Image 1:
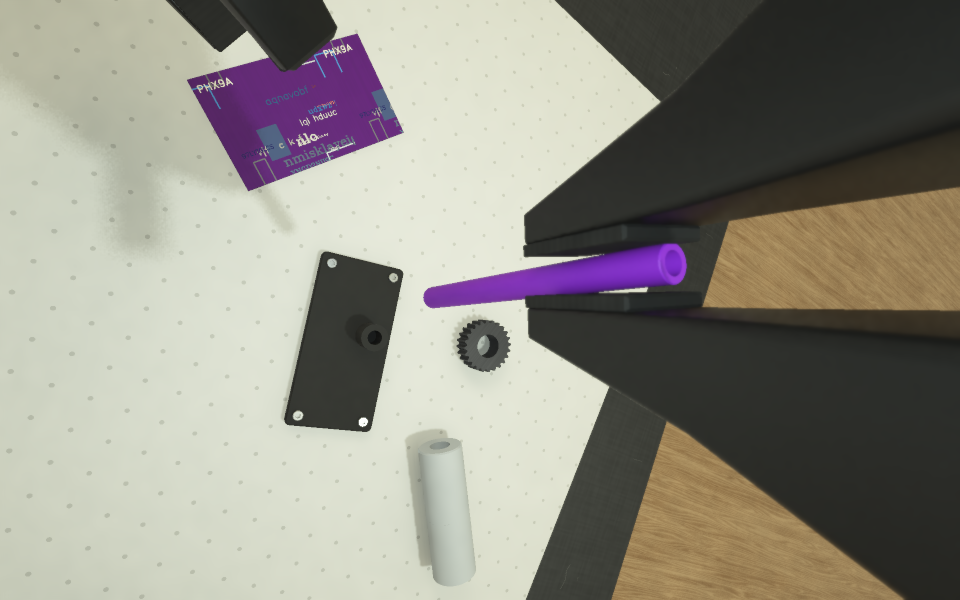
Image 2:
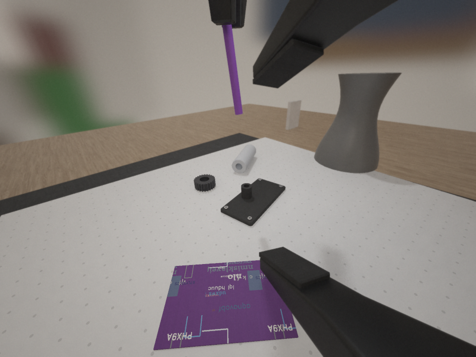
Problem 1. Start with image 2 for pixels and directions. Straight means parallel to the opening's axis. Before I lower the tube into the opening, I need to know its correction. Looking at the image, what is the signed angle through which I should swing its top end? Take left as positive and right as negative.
-6.7°
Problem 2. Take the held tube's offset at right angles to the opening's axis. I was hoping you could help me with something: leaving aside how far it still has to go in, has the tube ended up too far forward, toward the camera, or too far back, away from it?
forward
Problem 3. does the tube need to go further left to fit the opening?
no
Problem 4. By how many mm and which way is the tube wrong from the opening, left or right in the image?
6.8 mm left
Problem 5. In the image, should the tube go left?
No
